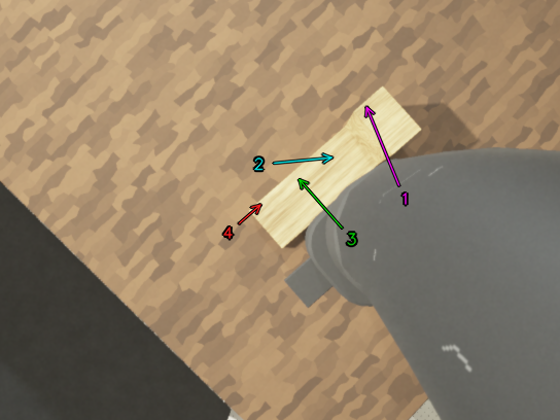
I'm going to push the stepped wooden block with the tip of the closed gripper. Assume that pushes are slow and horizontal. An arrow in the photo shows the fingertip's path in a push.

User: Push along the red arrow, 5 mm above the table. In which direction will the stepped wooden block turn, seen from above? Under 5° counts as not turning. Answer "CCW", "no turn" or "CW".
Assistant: no turn
